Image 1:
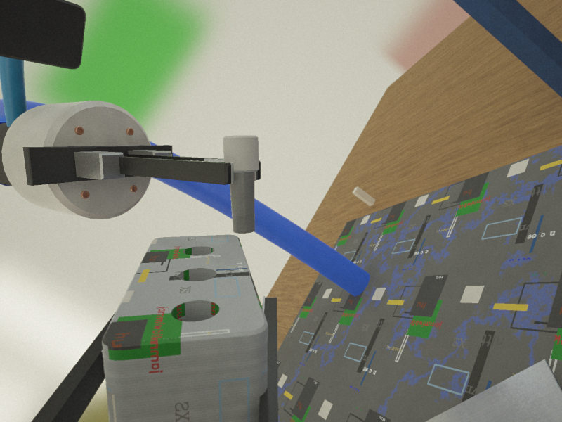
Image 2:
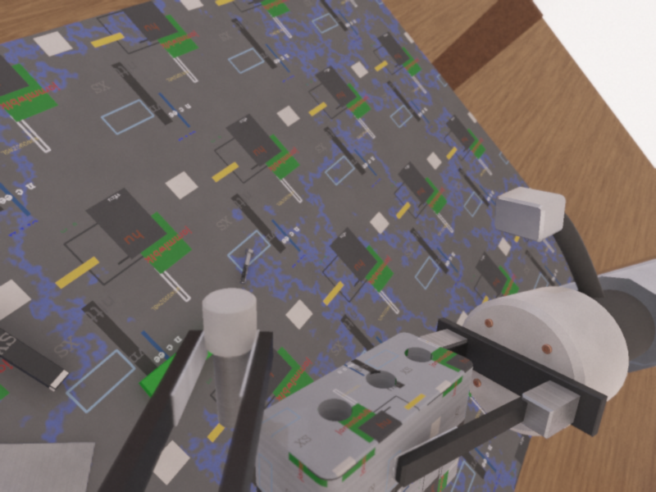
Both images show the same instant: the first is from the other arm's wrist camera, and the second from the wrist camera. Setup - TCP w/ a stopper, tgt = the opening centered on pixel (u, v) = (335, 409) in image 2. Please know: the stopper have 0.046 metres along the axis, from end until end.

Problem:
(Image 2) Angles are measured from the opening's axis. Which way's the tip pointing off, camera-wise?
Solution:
Away from the camera.
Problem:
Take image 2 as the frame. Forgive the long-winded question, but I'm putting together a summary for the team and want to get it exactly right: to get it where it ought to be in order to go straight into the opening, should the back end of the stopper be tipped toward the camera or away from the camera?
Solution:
Away
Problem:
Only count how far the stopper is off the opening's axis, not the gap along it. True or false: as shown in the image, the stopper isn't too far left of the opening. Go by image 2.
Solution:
False
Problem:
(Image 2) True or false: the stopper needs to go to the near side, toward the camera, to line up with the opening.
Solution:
False
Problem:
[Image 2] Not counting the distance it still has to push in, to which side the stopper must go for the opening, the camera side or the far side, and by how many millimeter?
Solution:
To the far side, 3 mm.
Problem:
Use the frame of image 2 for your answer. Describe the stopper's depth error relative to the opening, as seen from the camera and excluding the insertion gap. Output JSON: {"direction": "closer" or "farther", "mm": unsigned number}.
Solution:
{"direction": "closer", "mm": 3}
